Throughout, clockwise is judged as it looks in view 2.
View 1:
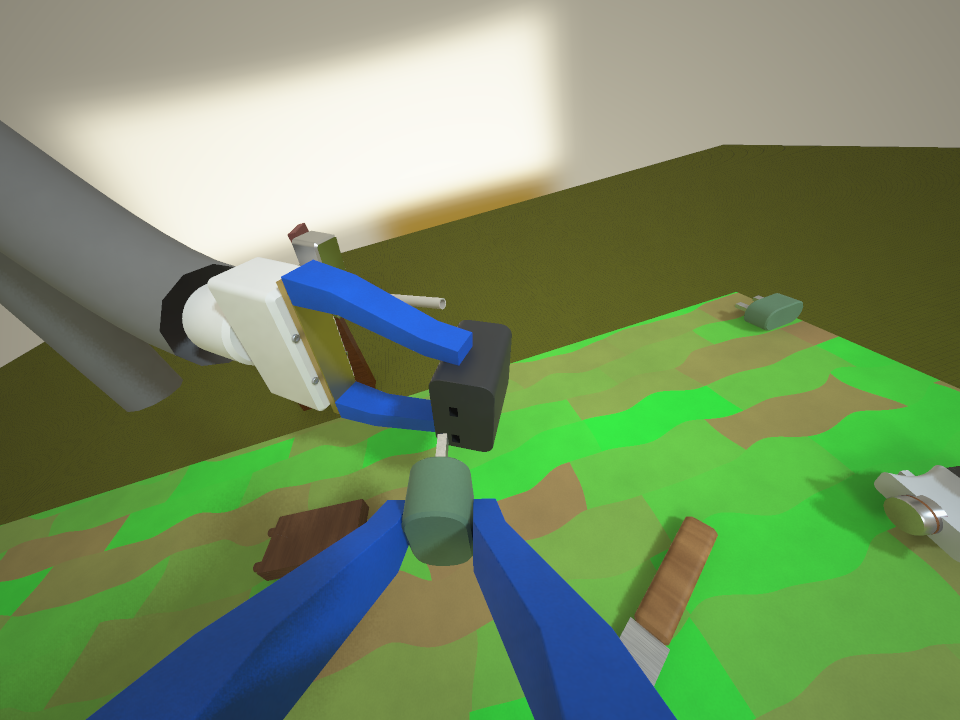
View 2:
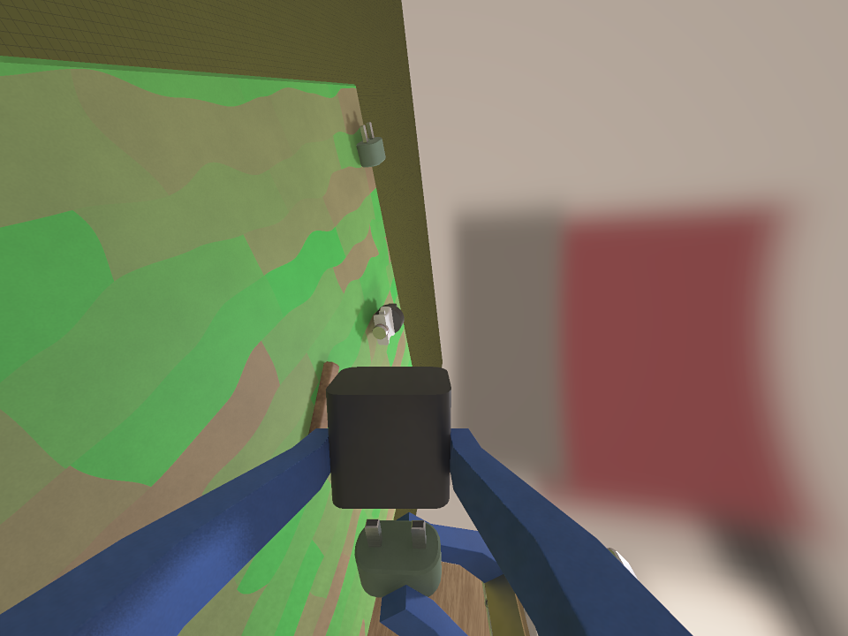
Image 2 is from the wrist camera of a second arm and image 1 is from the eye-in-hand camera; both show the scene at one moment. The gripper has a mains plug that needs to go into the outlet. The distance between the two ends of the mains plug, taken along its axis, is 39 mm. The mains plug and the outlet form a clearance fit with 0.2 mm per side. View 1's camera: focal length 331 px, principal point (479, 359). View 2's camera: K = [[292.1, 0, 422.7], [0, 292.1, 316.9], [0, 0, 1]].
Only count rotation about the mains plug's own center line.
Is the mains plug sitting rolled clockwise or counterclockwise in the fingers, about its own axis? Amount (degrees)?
4 degrees clockwise
